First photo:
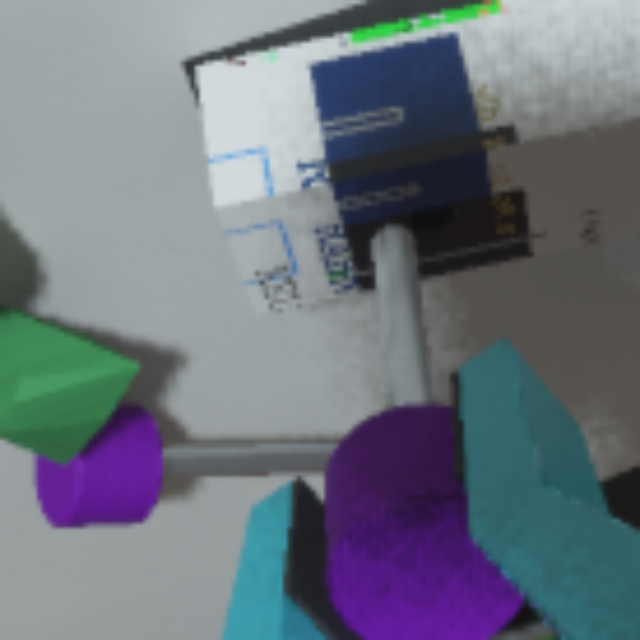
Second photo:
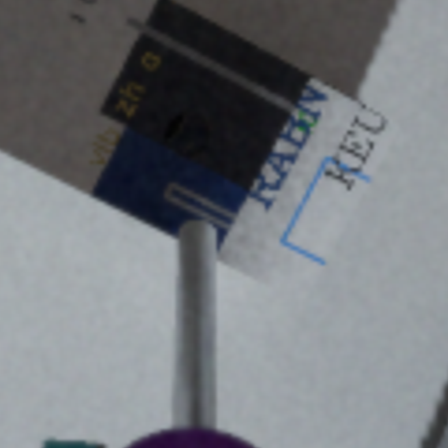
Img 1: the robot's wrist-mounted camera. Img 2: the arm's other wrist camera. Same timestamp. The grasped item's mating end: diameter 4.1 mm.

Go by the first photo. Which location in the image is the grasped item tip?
(393, 243)

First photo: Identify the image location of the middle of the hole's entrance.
(431, 219)

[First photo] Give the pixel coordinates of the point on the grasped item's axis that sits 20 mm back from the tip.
(406, 361)

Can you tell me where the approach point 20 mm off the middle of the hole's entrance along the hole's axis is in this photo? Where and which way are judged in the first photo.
(469, 391)

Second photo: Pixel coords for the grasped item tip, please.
(197, 235)

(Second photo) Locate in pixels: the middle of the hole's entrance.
(188, 135)

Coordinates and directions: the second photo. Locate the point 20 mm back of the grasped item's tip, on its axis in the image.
(194, 361)

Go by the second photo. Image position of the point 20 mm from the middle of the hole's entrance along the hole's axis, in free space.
(229, 160)

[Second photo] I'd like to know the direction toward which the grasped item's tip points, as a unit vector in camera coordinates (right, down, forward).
[0.05, -0.59, 0.80]

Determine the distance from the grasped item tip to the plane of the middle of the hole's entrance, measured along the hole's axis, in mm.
7

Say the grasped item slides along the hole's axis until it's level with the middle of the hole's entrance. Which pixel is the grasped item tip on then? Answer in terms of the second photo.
(184, 223)

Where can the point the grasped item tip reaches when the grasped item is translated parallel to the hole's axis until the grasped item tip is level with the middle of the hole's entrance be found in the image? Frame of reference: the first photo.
(381, 183)

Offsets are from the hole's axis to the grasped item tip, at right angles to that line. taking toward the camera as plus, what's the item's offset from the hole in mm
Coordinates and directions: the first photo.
+9 mm

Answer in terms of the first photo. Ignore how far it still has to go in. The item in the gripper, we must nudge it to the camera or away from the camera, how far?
Away from the camera, 9 mm.

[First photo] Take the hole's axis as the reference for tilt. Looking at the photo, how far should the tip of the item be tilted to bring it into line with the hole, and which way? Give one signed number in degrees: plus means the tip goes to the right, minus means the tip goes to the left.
-2°

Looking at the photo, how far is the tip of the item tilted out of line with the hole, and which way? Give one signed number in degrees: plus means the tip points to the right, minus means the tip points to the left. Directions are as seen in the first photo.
2°

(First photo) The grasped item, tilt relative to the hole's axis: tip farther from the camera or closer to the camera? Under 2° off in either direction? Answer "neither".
Farther

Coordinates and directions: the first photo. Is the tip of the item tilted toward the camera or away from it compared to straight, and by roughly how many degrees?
Away from the camera, 28°

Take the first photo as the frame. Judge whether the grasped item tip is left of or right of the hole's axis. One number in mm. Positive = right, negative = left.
-4

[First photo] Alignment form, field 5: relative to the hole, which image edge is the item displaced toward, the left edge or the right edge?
Left edge

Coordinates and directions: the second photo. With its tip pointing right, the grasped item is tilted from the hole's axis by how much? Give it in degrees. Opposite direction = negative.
11
